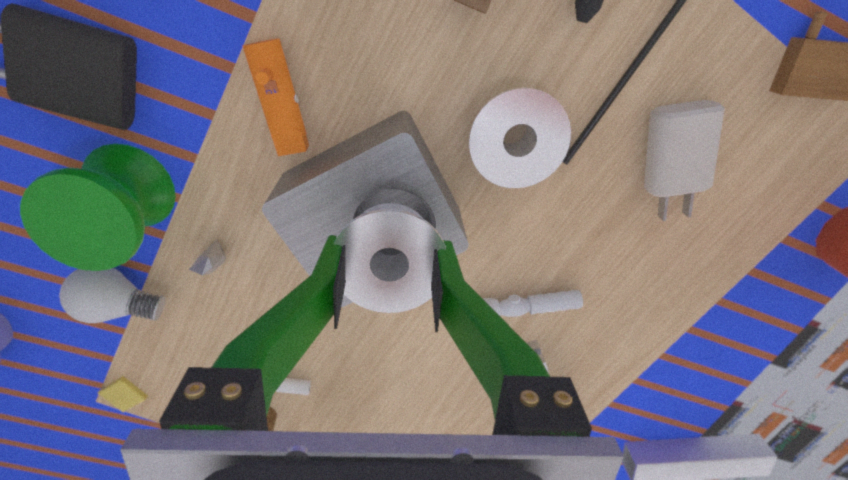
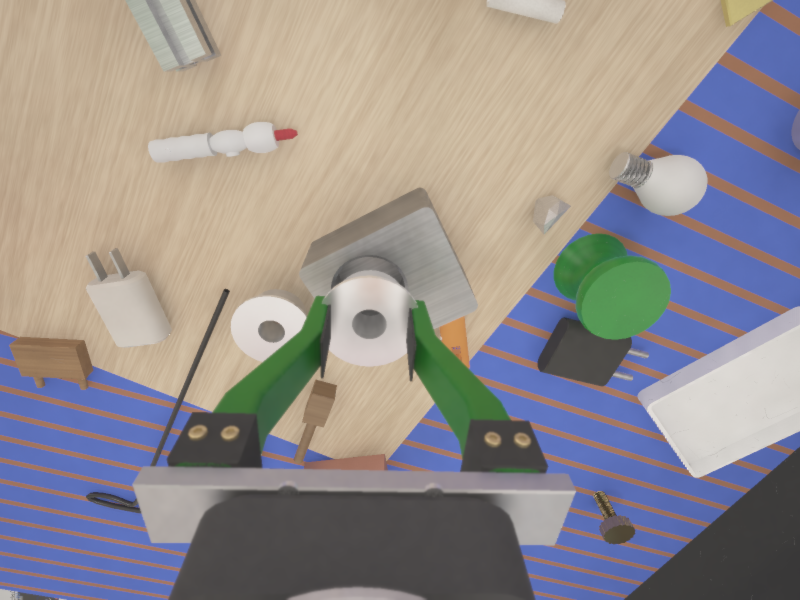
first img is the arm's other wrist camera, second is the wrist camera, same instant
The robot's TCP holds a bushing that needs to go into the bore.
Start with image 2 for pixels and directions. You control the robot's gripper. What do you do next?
It's lined up and straight, so push it straight in.
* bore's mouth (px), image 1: (392, 227)
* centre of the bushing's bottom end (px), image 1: (390, 239)
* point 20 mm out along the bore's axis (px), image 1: (391, 250)
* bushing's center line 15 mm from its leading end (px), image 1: (389, 257)
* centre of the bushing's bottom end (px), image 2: (370, 302)
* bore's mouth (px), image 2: (369, 291)
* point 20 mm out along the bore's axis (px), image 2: (368, 310)
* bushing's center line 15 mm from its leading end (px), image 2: (369, 318)
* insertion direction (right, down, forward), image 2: [-0.03, -0.47, 0.88]
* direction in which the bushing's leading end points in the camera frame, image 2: [-0.04, -0.47, 0.88]
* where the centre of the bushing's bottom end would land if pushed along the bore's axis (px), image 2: (371, 291)
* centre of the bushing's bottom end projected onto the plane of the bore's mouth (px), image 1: (391, 227)
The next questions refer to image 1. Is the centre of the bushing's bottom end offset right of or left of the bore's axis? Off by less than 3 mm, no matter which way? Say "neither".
neither
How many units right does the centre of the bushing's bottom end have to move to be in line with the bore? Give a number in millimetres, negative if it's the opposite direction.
0.6
